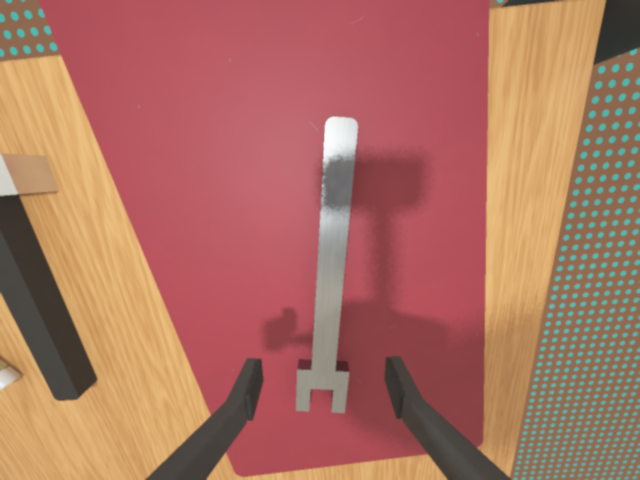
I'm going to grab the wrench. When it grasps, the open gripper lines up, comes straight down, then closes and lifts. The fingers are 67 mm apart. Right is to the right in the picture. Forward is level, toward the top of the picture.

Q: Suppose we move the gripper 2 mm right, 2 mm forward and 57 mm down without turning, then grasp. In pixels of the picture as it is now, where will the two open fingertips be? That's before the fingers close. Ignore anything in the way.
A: [282, 309] and [368, 307]

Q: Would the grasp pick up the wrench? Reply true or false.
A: false

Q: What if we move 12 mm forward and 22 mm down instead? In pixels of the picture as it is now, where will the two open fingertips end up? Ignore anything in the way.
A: [269, 324] and [376, 323]

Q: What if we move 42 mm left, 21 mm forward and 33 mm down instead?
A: [209, 302] and [310, 301]
